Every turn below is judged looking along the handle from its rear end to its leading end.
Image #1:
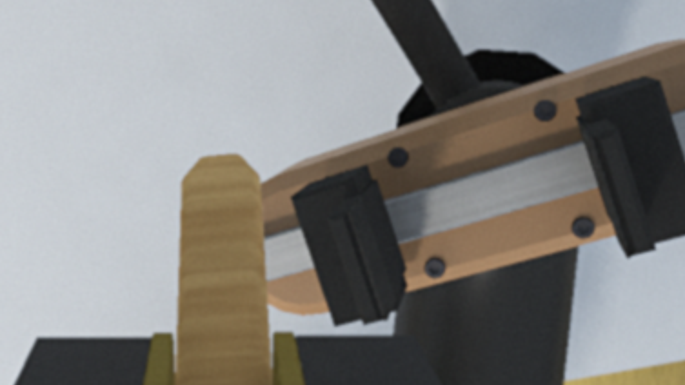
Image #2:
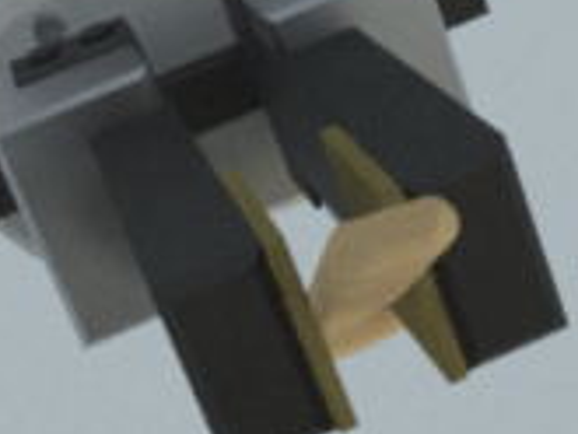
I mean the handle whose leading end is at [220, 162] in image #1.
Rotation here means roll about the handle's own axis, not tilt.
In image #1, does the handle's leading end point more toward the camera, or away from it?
Away
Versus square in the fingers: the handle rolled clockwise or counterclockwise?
Counterclockwise
